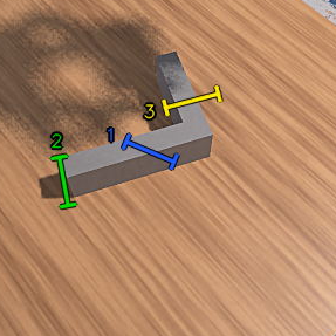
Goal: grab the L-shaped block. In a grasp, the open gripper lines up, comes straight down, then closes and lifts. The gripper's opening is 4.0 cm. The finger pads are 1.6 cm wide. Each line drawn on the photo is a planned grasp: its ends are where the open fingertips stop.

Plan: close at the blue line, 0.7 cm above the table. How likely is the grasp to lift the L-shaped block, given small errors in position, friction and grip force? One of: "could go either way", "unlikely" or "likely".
unlikely
